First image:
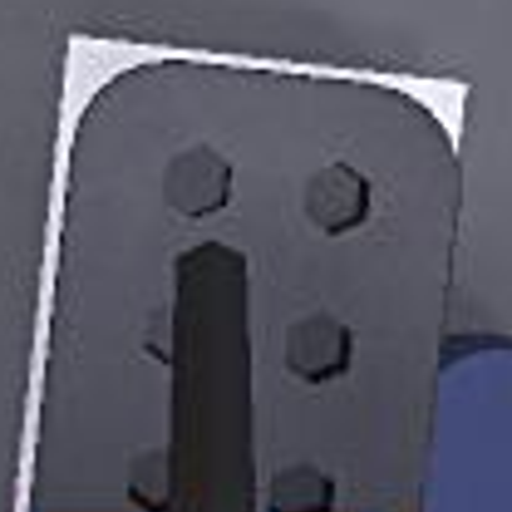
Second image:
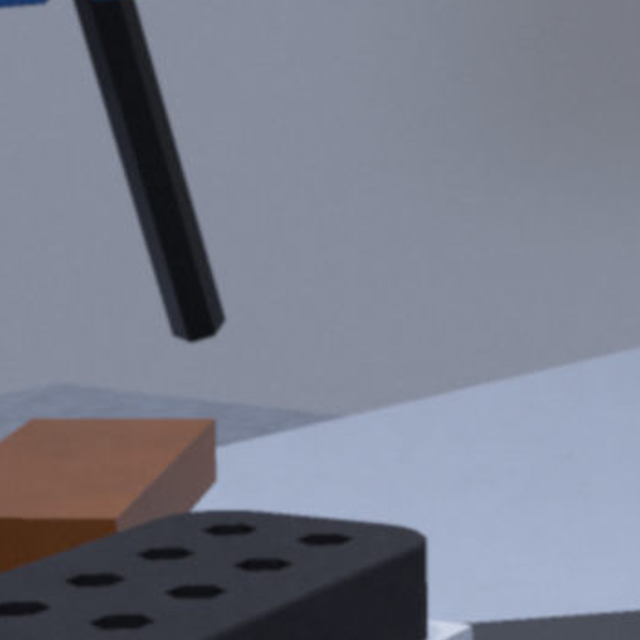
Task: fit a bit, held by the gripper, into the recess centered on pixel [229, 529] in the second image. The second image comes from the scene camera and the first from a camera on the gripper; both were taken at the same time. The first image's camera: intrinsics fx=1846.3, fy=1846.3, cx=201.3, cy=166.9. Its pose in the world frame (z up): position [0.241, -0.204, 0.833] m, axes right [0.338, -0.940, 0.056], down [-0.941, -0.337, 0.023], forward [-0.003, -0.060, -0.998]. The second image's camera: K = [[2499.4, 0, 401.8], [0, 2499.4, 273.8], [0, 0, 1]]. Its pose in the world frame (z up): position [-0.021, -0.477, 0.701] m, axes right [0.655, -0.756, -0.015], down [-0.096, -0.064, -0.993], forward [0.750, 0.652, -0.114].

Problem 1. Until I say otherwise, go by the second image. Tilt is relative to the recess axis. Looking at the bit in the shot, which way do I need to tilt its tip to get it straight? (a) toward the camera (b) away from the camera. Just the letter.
a

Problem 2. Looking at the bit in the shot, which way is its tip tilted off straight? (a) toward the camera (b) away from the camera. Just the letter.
b

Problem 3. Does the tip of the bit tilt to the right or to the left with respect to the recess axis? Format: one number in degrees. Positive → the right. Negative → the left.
13

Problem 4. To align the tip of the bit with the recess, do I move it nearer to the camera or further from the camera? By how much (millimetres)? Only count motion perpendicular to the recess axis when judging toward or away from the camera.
Further, 7.0 mm

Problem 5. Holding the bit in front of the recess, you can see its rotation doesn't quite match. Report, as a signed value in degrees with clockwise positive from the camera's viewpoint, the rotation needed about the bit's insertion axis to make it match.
+8 degrees

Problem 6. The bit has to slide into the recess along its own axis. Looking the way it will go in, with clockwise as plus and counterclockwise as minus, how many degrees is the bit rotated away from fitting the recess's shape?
-8°

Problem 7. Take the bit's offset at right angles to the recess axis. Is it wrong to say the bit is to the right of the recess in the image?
Yes

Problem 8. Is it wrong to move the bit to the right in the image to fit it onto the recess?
No

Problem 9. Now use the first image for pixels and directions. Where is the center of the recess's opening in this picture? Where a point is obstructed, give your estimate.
(196, 182)

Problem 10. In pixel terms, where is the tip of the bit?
(211, 272)

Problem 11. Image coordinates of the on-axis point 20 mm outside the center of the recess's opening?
(207, 188)

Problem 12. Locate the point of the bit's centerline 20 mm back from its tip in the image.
(211, 380)

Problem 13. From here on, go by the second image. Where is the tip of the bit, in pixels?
(200, 330)

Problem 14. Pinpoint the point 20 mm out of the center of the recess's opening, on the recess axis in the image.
(226, 397)

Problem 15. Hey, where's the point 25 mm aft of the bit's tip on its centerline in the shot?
(156, 179)

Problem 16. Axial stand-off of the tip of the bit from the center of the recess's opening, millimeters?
31.1 mm

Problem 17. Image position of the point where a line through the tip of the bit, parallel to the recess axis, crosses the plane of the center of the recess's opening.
(205, 540)

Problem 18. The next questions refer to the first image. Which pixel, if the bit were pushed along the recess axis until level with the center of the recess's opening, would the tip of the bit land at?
(194, 250)
